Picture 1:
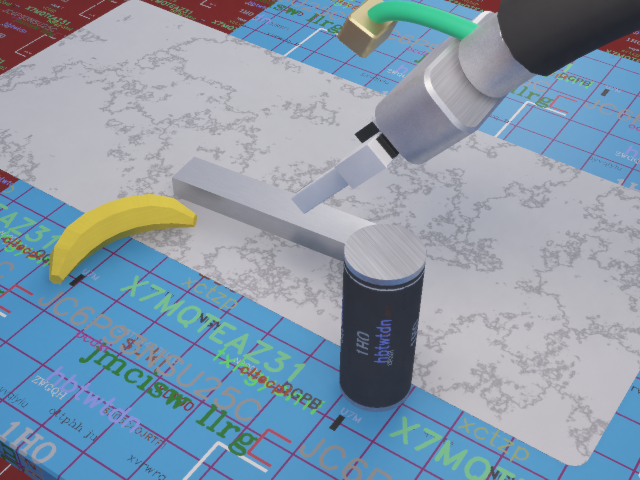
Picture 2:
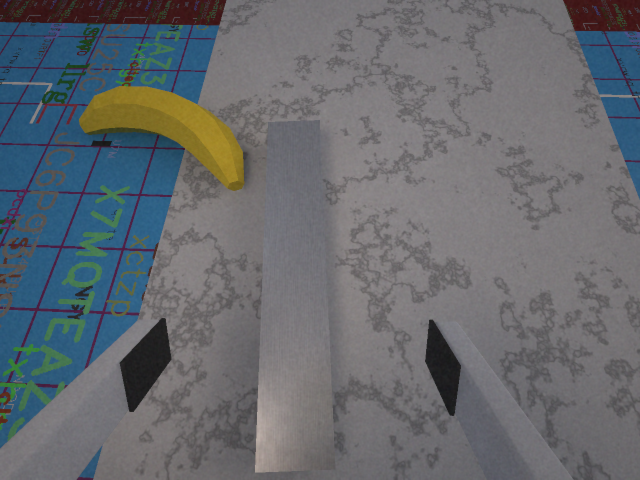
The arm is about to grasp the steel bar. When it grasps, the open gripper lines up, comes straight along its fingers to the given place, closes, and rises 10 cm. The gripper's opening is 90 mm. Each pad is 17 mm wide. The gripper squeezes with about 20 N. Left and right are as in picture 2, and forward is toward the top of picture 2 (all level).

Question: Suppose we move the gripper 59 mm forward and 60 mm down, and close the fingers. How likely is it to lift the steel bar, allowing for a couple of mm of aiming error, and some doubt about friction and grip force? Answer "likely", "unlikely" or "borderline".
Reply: likely

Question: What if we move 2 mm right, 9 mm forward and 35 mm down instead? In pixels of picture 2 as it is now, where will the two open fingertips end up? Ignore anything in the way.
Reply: (209, 327) and (406, 329)

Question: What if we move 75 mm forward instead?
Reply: (200, 164) and (404, 164)

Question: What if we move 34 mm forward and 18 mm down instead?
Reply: (200, 265) and (405, 266)
